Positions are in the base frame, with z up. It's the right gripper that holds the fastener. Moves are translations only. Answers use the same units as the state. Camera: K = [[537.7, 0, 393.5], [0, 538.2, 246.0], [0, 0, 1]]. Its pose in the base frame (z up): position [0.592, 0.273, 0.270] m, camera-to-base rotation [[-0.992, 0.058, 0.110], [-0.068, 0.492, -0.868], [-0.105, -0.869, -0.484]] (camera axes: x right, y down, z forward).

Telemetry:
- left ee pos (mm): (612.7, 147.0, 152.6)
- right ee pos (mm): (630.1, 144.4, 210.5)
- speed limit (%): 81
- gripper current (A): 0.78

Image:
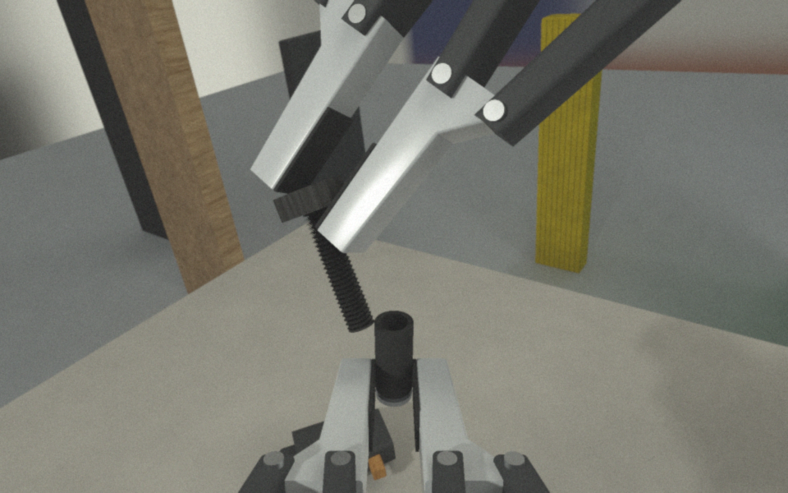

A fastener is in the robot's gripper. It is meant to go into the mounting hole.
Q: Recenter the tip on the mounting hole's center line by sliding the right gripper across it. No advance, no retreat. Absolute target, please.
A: (621.9, 134.4, 209.5)
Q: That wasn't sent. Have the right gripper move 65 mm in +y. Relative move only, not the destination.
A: (0.0, 65.0, 0.0)
